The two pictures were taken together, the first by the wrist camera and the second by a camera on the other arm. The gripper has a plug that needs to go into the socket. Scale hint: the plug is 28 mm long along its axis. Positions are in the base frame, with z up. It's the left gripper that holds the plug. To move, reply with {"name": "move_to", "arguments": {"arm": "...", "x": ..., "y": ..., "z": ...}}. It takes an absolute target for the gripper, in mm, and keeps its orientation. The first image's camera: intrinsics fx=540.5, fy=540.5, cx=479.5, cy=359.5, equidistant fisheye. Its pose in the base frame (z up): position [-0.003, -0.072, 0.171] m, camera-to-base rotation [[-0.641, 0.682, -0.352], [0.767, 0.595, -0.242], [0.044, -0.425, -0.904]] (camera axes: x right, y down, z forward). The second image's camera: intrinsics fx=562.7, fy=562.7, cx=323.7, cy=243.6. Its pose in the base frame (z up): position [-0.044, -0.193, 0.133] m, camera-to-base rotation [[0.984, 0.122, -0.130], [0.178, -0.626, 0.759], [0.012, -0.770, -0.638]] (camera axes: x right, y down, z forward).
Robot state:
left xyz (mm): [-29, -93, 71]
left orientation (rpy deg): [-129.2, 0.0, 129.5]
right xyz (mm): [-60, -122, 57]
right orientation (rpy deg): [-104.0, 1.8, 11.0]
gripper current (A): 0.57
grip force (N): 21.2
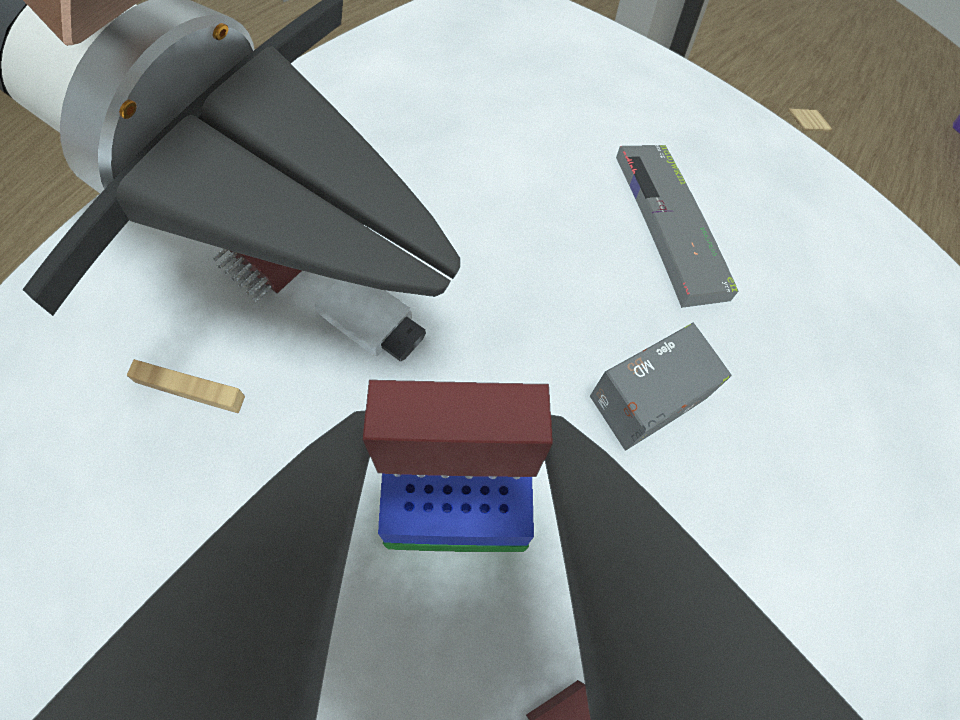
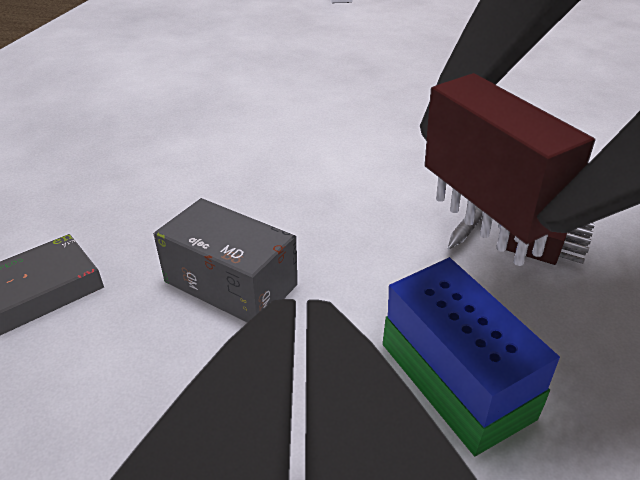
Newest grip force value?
21.2 N
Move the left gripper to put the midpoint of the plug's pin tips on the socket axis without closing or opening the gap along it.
{"name": "move_to", "arguments": {"arm": "left", "x": -29, "y": -93, "z": 71}}
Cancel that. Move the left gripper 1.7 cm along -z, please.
{"name": "move_to", "arguments": {"arm": "left", "x": -29, "y": -93, "z": 54}}
